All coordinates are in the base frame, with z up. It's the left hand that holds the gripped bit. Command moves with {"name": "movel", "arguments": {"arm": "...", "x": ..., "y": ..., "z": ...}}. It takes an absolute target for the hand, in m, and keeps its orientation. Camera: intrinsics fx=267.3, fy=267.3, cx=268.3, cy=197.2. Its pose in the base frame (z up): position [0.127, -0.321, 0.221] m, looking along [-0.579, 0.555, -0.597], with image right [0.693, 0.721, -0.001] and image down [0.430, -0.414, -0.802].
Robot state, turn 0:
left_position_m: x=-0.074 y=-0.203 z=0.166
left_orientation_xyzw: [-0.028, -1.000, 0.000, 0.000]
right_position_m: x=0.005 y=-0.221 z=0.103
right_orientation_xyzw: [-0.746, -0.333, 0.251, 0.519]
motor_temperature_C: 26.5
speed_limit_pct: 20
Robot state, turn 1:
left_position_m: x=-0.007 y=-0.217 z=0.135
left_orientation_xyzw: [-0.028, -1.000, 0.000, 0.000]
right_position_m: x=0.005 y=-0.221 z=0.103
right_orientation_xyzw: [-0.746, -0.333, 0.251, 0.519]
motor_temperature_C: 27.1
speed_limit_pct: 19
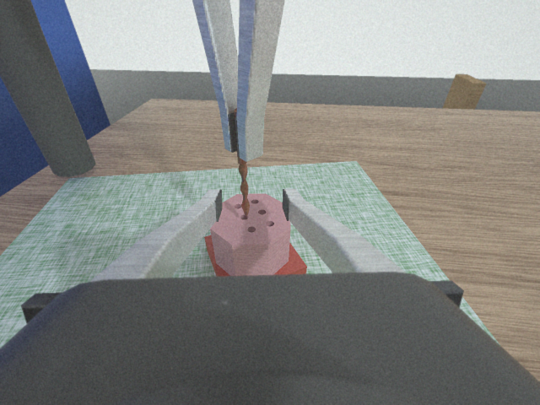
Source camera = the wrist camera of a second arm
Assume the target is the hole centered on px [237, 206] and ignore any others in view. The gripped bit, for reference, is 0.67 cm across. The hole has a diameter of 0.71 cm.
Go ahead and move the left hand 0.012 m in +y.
{"name": "movel", "arguments": {"arm": "left", "x": -0.007, "y": -0.205, "z": 0.135}}
